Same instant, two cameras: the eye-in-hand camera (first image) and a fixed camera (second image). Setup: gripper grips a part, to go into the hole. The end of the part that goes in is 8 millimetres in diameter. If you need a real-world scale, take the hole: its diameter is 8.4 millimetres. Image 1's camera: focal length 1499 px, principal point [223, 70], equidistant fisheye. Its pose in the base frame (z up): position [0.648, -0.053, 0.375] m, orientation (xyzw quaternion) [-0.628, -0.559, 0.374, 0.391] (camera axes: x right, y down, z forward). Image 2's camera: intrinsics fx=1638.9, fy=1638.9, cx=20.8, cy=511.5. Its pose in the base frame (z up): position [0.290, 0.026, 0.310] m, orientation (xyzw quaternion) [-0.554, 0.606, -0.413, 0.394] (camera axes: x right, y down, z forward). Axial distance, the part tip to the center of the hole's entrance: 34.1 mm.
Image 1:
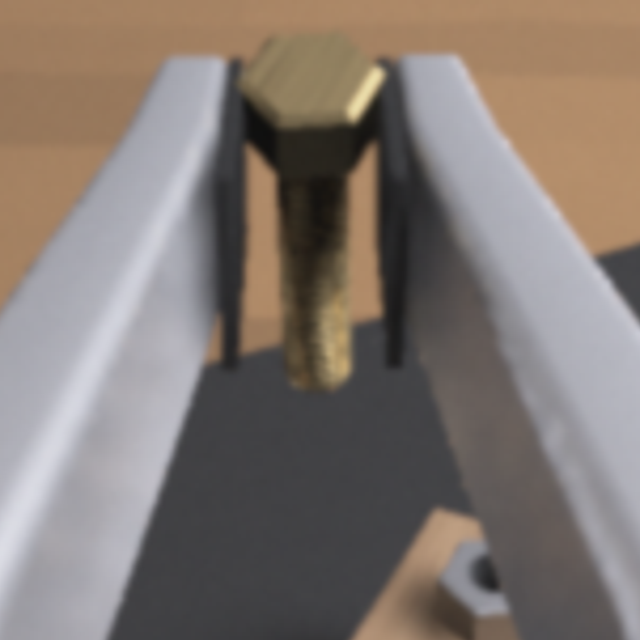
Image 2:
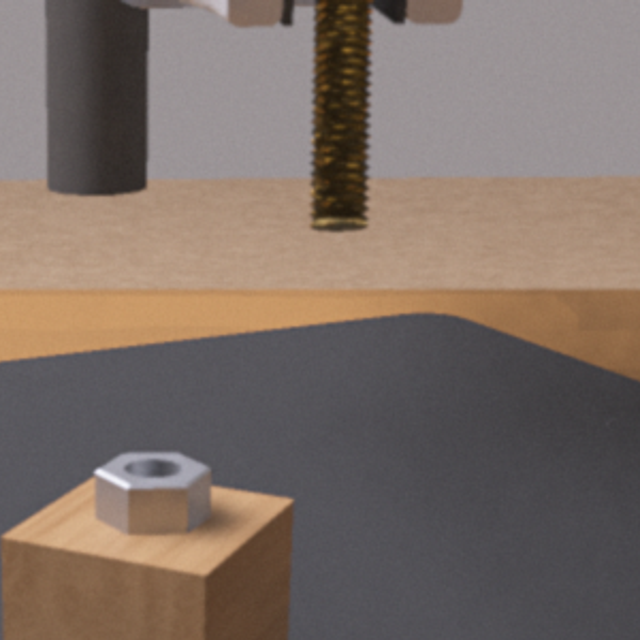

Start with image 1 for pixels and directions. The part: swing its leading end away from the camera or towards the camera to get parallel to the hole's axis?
towards
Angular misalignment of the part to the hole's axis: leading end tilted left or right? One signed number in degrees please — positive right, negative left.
-1.0
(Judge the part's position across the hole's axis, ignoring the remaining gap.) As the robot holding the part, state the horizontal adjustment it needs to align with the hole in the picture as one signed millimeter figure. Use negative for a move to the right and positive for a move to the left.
-24.3 mm
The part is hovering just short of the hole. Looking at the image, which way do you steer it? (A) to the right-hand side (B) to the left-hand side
A
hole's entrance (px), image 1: [498, 572]
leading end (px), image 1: [316, 367]
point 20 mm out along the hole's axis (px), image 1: [510, 457]
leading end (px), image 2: [339, 228]
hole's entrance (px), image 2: [153, 468]
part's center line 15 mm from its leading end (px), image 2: [341, 114]
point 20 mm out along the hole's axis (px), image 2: [154, 330]
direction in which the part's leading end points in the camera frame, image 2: [-0.02, 1.00, 0.02]
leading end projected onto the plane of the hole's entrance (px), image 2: [327, 470]
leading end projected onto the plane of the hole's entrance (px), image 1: [316, 571]
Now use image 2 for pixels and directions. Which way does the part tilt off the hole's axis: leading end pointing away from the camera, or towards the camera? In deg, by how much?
19.3° towards
